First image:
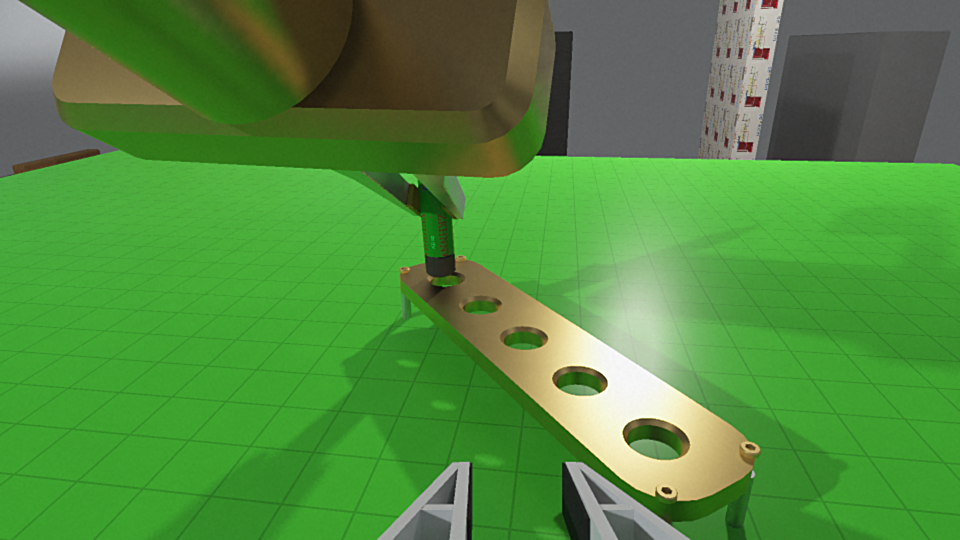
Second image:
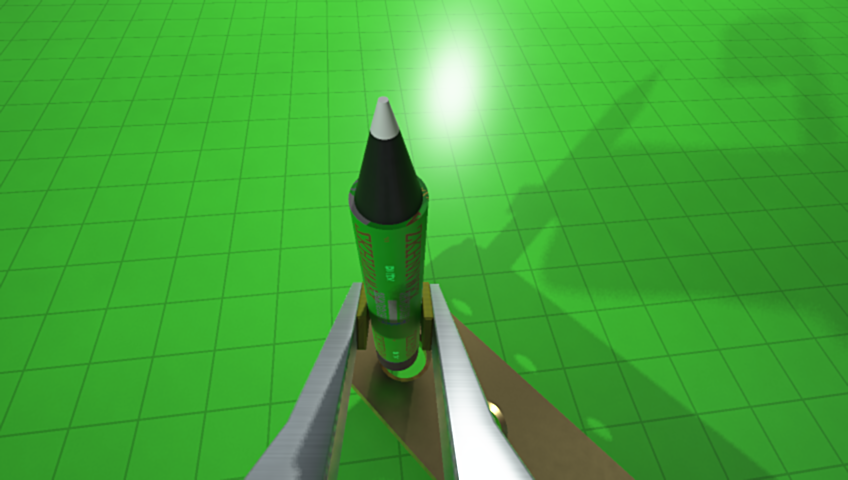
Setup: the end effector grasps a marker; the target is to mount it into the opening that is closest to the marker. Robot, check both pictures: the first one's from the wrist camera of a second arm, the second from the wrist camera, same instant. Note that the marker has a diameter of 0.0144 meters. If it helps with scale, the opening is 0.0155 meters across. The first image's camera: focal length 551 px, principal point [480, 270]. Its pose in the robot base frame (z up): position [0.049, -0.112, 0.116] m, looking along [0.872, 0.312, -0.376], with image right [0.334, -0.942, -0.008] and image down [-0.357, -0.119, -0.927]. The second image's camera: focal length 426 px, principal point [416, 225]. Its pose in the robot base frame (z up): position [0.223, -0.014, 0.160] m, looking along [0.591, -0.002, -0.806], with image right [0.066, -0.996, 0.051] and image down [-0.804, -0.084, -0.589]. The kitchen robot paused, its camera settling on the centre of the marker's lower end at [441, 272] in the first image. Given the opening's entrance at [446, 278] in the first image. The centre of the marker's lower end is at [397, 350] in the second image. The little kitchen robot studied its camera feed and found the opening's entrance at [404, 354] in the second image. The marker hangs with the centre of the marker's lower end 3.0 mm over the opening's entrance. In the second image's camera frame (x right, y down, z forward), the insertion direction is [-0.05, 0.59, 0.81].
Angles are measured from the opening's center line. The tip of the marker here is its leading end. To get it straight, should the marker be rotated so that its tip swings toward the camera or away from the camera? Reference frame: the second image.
Toward the camera
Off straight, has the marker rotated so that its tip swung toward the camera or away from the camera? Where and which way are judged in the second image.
Away from the camera
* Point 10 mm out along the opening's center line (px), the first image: [445, 259]
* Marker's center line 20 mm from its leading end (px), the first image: [437, 233]
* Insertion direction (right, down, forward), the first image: [0.01, 0.93, 0.38]
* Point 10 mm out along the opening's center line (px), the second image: [405, 343]
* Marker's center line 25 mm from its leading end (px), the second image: [396, 323]
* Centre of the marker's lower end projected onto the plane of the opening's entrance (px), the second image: [397, 353]
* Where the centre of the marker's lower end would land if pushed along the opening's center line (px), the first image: [441, 277]
